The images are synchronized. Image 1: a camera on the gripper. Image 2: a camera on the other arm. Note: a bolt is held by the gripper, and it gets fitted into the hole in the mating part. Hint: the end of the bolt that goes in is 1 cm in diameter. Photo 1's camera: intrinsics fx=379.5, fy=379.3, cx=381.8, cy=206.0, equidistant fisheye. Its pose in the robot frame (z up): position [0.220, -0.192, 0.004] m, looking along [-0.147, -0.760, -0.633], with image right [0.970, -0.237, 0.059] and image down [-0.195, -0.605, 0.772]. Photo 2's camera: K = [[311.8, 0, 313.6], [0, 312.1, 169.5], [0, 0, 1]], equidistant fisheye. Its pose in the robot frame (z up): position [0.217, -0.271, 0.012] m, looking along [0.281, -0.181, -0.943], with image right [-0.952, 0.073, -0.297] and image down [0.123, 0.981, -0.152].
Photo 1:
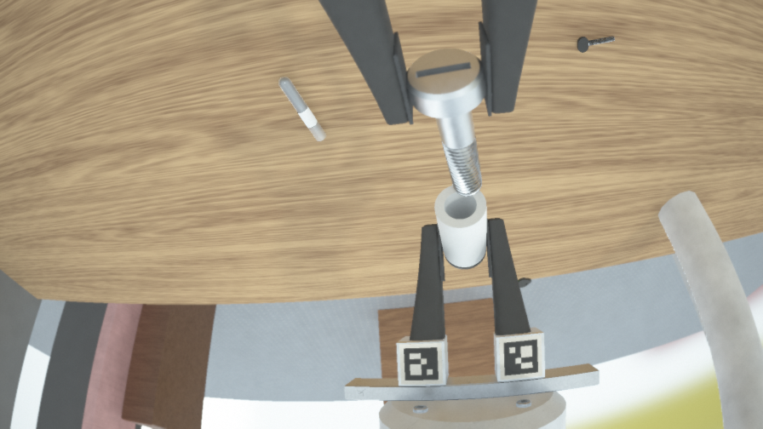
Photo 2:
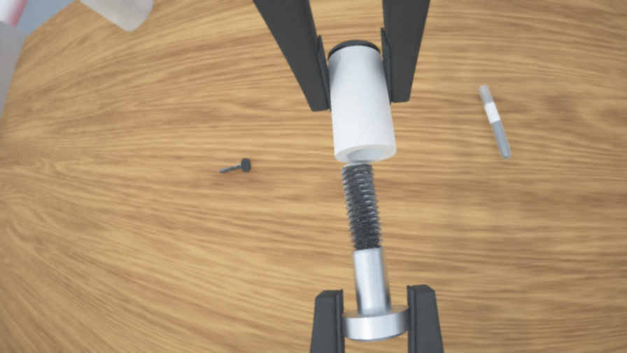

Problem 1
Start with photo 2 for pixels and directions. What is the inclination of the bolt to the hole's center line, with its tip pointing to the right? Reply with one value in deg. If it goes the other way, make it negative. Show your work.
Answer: Tip at (356, 166)
30 mm back along its center line: (370, 269)
If it were straight, that would be at (364, 269)
The difference has a component of 6.2 px to the right
At about 3.57 px/mm, that's 6.2 / 3.57 = 1.7 mm
Its tail end leans asin(1.7 / 30) = 3° that way, so its tip points to the left
Final answer: -3
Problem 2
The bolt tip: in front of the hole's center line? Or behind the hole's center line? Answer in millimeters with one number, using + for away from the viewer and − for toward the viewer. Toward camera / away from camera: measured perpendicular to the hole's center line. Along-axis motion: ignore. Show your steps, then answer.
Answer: Photo 2: tip at (356, 166), hole at (365, 154)
Photo 1: tip at (467, 184), hole at (460, 205)
Let g be the gap along the axis, d the offset away from photo 2's camera, and s the offset to the right in photo 2
s ≈ -2.9 mm
In photo 2 it looks 3.3 mm out along the axis: 0.96 g + 0.29 d + 0.01 s = 3.3
In photo 1 it looks 6.6 mm out along the axis: 0.55 g + 0.84 d + 0.03 s = 6.6
Solving: g = 1.3 mm, d = 7.1 mm
Final answer: 7.1
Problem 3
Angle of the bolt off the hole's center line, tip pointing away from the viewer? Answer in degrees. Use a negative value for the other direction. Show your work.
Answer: If it were straight, the bolt would be seen about 75° from end-on
It's seen about 73° from end-on
Its tail end leans 75 - 73 = 2° toward the viewer, so its tip points away from the viewer
Final answer: 2
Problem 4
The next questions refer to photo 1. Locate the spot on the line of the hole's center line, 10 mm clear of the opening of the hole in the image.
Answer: (458, 187)
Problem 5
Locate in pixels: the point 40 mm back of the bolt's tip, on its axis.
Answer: (449, 95)
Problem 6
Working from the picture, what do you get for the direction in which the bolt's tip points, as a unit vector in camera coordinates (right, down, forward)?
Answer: [0.29, 0.50, 0.81]
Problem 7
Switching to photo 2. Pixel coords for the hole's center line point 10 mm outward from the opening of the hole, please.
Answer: (369, 190)
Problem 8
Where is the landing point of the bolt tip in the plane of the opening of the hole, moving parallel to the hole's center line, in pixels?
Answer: (356, 162)
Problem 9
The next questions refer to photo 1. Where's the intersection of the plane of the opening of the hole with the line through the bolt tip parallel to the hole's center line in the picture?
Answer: (467, 186)
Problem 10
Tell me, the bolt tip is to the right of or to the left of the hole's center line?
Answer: right
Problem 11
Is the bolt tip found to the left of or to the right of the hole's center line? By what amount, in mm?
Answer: right, 3.0 mm
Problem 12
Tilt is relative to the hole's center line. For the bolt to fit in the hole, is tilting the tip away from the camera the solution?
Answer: No
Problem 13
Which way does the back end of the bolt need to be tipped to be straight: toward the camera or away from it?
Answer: The back end needs to be tipped away from the camera.
